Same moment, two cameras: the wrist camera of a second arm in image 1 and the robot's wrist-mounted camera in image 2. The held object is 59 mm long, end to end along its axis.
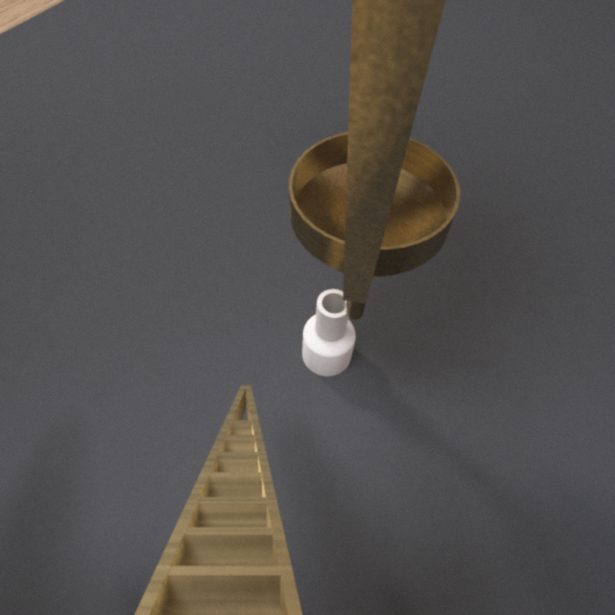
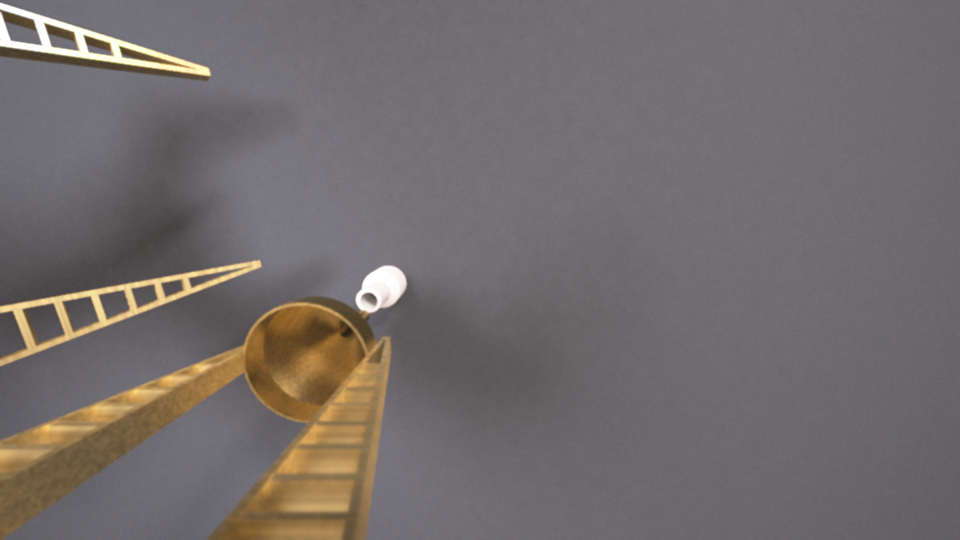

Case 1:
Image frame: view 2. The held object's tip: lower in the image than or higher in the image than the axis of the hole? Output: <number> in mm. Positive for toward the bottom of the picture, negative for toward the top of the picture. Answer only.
7.6

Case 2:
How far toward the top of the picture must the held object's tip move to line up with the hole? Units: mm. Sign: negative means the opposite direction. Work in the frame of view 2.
7.6

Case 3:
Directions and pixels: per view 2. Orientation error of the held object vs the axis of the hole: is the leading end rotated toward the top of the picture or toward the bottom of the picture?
Down

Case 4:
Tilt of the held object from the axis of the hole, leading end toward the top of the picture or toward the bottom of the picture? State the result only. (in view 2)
Down
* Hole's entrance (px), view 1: (334, 303)
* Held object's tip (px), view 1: (354, 312)
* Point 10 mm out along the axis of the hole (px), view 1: (336, 286)
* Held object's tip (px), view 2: (363, 315)
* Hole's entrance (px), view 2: (368, 300)
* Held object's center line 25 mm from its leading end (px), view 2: (344, 332)
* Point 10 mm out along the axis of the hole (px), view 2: (362, 306)
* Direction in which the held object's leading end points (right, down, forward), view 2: [0.00, -0.16, 0.99]
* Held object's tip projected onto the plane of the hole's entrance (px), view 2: (364, 315)
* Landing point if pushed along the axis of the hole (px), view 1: (354, 313)

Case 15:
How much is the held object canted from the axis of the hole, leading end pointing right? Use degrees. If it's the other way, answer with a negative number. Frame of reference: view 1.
2
